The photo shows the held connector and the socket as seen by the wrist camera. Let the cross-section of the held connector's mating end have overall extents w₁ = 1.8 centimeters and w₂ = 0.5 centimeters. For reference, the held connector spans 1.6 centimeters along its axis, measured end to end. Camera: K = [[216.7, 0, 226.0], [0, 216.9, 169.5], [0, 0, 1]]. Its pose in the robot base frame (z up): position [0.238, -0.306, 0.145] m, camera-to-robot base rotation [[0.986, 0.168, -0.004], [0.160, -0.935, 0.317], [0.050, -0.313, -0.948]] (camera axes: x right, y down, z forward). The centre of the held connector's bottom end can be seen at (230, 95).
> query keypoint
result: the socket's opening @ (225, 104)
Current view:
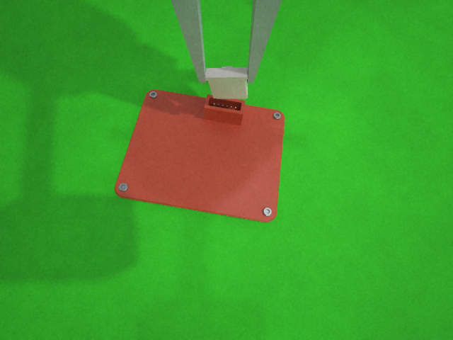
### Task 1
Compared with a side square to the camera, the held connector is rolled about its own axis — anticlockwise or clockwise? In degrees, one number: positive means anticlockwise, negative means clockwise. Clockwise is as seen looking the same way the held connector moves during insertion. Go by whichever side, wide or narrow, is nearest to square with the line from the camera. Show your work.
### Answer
Across its leading end, its midline runs from (213, 95) to (247, 95)
Square to the camera, that would run from (213, 98) to (247, 91)
So it's rolled about 15° clockwise
Answer: -15
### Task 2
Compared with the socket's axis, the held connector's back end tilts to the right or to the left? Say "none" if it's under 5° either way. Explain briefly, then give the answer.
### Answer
Leading end at (230, 95)
10 mm back along its center line: (227, 81)
If it were straight, that would be at (231, 81)
The difference has a component of 4.0 px to the left
At about 2.07 px/mm, that's 4.0 / 2.07 = 1.9 mm
Its back end leans asin(1.9 / 10) = 11° that way, so its leading end points to the right
Answer: Left
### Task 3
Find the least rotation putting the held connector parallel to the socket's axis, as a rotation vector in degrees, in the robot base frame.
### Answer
[-1, 11, 0]
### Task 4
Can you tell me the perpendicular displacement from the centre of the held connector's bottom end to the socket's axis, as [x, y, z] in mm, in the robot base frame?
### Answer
[-2.6, 0.0, 0.0]
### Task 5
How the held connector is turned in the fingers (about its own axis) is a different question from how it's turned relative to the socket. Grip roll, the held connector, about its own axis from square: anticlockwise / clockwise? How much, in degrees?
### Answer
7° clockwise
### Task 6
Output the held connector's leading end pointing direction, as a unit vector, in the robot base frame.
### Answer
[0.19, 0.01, -0.98]
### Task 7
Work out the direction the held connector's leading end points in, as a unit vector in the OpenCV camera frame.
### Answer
[0.15, 0.33, 0.93]
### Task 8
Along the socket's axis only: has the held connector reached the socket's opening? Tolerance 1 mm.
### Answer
No
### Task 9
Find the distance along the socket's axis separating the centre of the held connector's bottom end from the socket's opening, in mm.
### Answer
8.6
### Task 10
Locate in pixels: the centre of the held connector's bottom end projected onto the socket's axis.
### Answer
(225, 94)
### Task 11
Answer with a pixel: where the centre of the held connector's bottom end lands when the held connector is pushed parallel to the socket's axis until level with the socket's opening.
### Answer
(229, 104)
